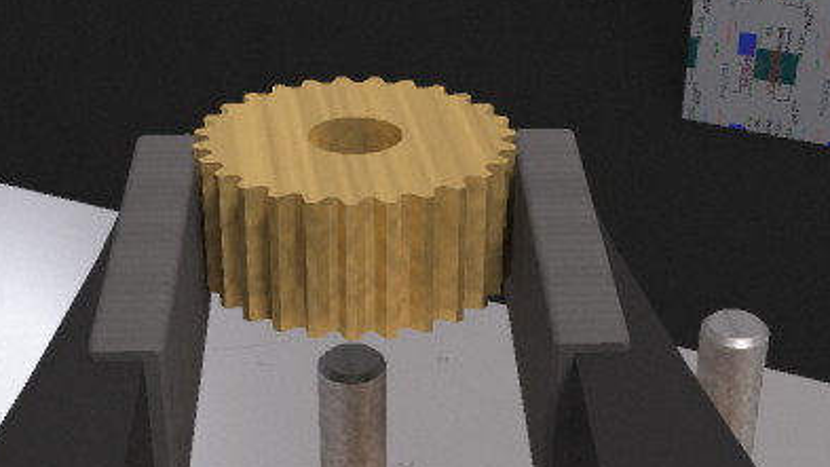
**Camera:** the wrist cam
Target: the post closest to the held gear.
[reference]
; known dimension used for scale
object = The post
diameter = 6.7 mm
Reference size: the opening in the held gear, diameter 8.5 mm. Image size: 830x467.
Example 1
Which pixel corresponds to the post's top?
(351, 358)
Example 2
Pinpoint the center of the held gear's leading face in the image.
(356, 261)
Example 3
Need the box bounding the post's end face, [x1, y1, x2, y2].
[324, 342, 379, 374]
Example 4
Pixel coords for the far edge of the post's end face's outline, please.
(351, 342)
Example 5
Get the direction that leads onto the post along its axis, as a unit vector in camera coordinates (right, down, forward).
[0.01, 0.86, 0.51]
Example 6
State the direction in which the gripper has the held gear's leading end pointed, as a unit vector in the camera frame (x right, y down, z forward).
[0.00, 0.89, 0.45]
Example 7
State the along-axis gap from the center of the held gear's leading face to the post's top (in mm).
11.0 mm
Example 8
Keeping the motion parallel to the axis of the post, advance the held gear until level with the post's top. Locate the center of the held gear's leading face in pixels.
(357, 359)
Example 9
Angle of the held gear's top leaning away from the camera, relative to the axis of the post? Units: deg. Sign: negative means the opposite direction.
4
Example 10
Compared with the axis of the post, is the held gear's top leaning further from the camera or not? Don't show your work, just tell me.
Yes
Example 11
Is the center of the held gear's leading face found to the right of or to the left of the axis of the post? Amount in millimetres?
Right, 0.6 mm
